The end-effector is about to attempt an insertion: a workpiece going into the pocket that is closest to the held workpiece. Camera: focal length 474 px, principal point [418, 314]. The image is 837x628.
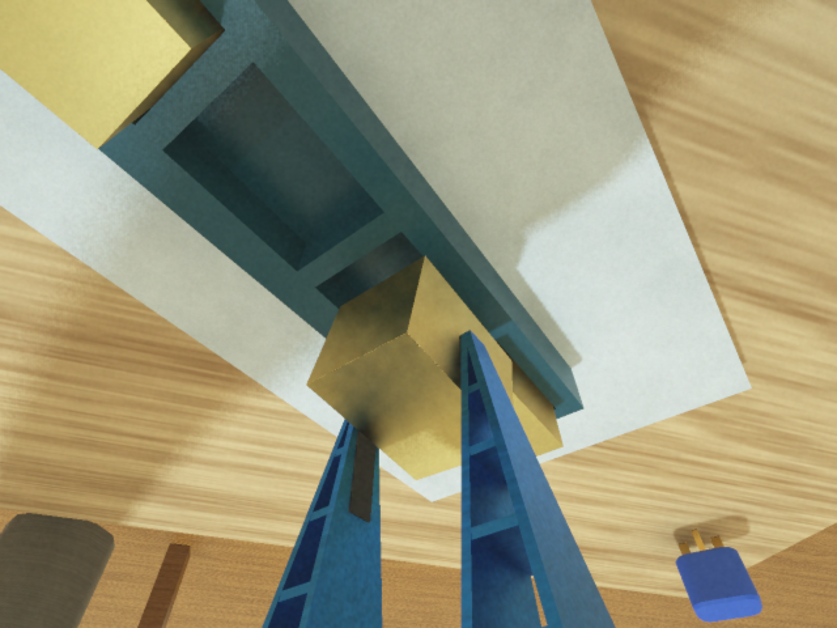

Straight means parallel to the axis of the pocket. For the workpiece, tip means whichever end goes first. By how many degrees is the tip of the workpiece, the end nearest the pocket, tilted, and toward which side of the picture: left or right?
8° to the right
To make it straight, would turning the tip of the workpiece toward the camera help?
Yes
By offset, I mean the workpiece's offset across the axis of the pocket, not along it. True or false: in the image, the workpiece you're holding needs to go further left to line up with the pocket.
True
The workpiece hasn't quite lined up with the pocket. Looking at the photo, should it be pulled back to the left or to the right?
It should be pulled back to the left.
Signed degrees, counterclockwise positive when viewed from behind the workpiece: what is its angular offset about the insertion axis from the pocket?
+2
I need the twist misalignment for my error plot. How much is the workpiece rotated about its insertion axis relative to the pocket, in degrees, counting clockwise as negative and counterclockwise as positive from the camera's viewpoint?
2°
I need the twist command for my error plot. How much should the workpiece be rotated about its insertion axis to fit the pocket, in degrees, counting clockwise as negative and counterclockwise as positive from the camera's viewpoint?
-2°
